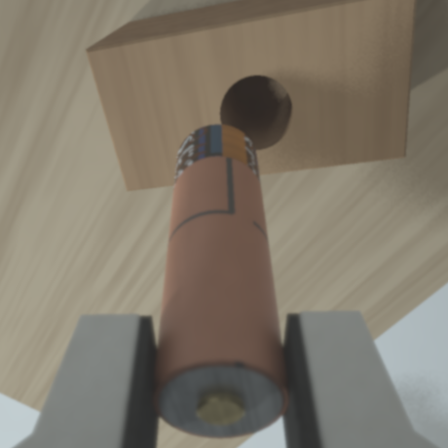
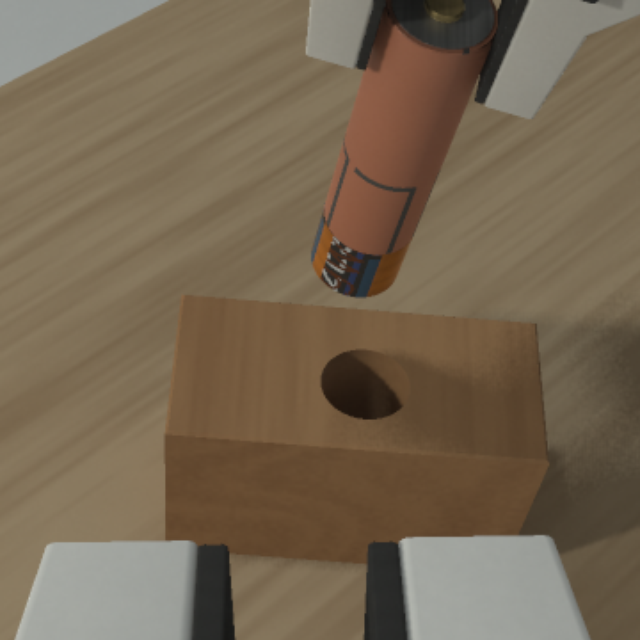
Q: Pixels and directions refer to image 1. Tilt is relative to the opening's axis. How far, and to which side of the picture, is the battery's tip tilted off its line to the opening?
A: 8° to the left

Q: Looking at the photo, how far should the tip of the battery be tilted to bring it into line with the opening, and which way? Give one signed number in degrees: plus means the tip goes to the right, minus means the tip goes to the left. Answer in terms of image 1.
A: 8°

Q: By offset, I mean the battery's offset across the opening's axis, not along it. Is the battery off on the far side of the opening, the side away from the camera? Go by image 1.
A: Yes

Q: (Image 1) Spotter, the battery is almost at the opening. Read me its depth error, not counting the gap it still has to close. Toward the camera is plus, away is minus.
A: -1.3 mm

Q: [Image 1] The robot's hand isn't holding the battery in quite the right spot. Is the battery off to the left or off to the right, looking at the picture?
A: It's off to the left.

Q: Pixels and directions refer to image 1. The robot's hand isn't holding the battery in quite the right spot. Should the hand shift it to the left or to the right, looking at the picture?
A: It should shift it to the right.

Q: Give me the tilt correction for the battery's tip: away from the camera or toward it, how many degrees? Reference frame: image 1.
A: Away from the camera, 6°
